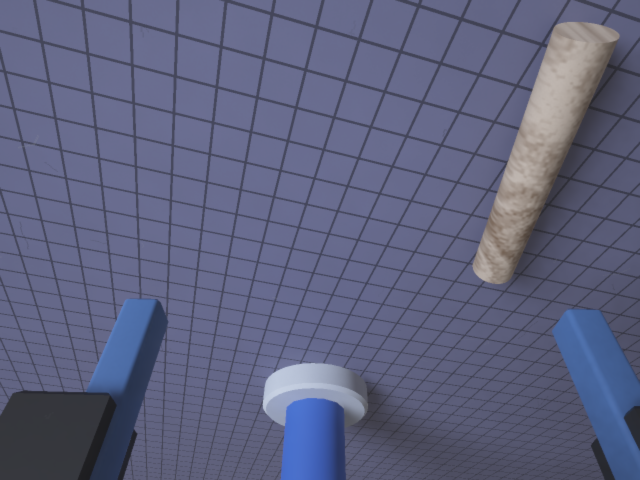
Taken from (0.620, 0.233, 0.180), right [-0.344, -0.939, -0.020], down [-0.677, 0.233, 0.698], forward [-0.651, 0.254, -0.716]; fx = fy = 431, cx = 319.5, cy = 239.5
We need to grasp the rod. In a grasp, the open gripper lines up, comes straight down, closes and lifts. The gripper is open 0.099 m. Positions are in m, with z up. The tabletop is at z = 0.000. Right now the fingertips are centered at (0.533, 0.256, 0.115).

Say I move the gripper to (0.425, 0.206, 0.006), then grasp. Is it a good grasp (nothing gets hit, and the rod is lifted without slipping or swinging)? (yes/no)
yes

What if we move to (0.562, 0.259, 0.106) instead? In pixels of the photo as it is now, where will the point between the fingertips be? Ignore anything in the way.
(310, 212)
